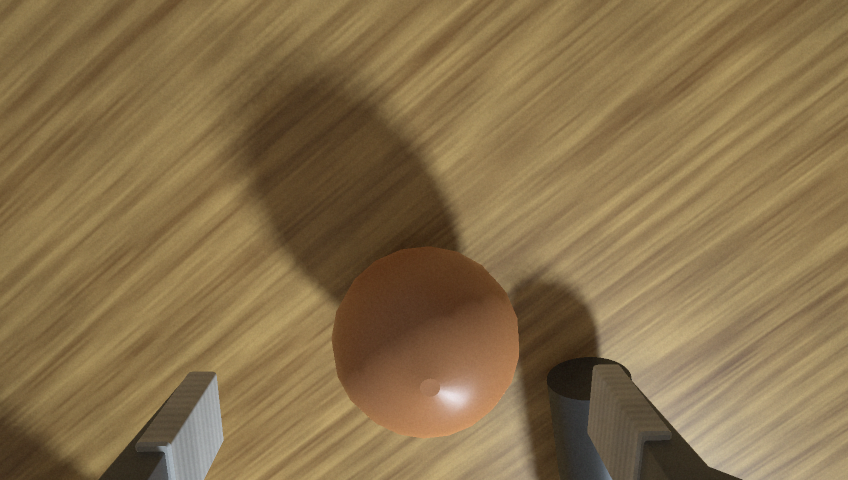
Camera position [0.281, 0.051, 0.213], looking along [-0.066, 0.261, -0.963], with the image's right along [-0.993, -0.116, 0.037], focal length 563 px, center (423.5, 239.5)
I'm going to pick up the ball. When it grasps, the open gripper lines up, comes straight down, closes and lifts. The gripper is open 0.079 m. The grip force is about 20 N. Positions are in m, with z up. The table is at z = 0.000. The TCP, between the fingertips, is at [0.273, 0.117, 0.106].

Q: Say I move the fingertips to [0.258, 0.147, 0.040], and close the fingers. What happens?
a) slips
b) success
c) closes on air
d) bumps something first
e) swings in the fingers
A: b

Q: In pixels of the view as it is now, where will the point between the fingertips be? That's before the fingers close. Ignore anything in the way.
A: [438, 379]

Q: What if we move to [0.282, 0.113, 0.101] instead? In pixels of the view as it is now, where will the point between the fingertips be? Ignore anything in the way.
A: [367, 370]
